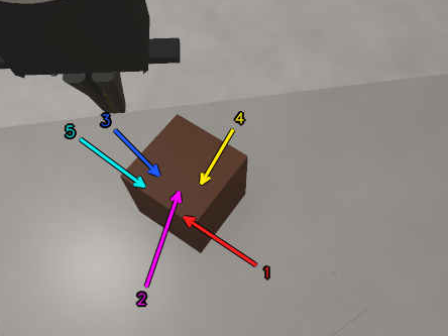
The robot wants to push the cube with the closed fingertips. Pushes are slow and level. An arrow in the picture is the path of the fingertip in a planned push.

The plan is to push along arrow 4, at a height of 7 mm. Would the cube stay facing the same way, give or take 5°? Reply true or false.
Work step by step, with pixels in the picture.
The push goes from (232, 130) to (201, 182).
In the picture, it goes mostly down.
The center of mass is at (189, 185). Projected to the push's height, it's at (192, 198).
The push's line passes through the center of mass.
Pushing down, through the center of mass, slides it with almost no turn.
Answer: true
